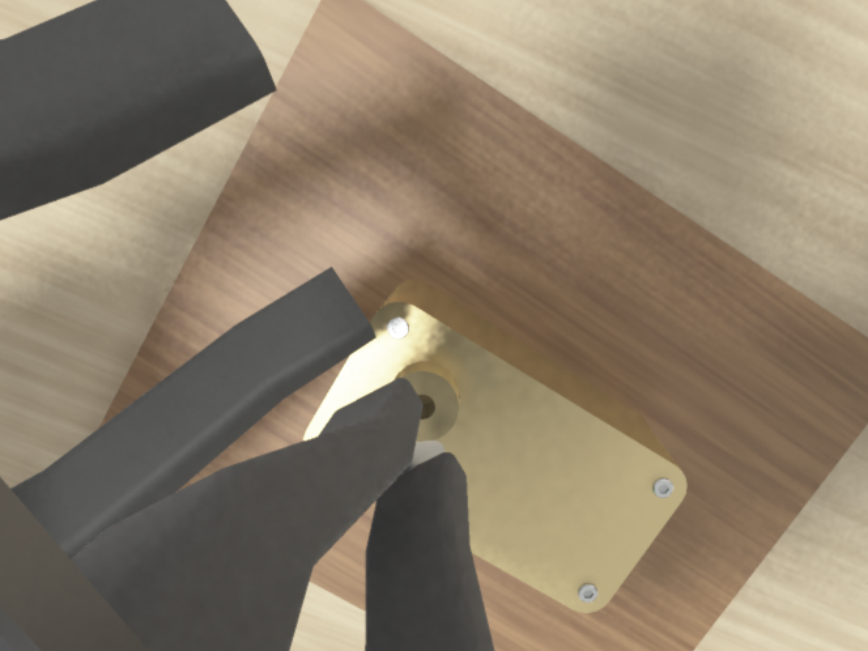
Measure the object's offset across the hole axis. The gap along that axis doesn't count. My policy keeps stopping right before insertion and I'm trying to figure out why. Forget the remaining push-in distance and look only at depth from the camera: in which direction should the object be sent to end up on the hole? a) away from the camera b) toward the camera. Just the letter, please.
b
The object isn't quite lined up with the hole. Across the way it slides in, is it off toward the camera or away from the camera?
away
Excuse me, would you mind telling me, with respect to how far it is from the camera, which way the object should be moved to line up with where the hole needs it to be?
Nearer the camera
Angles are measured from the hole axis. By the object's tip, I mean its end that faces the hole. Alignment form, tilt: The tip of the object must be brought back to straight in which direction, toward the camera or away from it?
The tip must be brought back 12° toward the camera.
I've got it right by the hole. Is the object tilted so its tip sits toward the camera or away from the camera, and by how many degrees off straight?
Tip away from the camera, 12°
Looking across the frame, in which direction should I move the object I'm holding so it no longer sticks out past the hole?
To the left.
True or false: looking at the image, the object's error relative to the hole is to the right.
True
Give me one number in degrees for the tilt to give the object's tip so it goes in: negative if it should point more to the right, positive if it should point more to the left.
+15°
